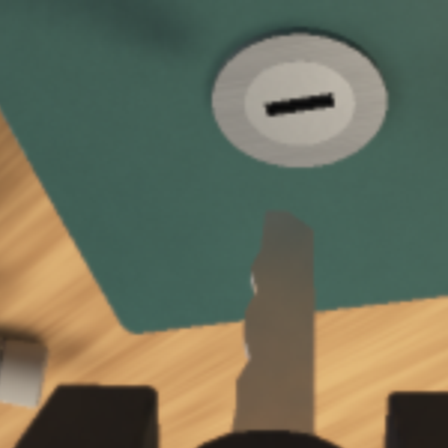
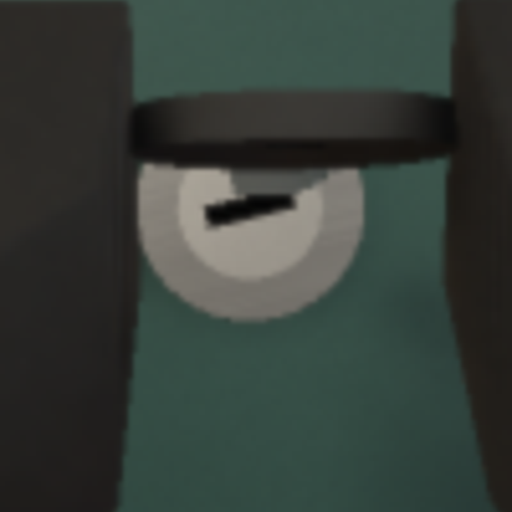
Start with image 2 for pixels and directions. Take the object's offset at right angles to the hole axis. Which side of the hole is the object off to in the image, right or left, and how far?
Right, 3 mm
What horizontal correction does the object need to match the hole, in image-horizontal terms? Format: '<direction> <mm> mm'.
left 3 mm
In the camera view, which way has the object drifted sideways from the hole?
To the right
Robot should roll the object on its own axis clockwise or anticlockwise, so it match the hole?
anticlockwise
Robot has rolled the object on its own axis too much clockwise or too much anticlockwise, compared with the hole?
clockwise
